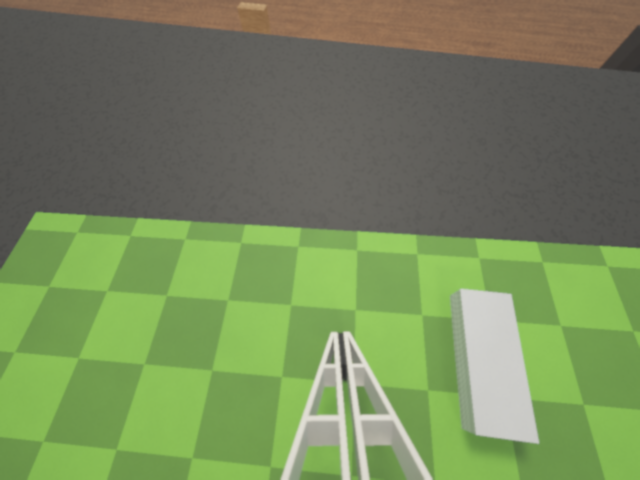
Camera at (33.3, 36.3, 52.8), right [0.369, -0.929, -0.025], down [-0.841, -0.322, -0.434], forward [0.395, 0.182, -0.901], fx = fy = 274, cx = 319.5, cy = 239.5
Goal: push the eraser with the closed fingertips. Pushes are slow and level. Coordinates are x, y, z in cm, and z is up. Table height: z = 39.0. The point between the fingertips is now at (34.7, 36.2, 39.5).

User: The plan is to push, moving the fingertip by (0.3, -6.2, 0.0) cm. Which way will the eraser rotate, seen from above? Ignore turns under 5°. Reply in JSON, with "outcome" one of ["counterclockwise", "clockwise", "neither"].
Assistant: {"outcome": "counterclockwise"}
